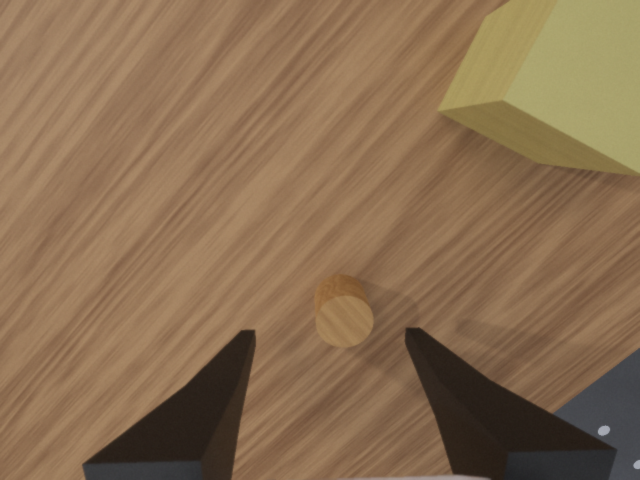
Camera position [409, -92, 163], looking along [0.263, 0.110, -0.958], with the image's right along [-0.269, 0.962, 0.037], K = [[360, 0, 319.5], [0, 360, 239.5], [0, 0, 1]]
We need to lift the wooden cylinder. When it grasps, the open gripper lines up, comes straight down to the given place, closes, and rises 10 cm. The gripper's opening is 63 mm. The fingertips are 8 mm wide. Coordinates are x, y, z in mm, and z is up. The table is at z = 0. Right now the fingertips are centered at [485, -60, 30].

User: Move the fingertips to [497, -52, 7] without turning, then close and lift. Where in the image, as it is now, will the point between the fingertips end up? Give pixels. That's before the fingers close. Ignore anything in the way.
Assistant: [338, 335]

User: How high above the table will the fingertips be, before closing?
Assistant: 7 mm

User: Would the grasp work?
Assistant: No.
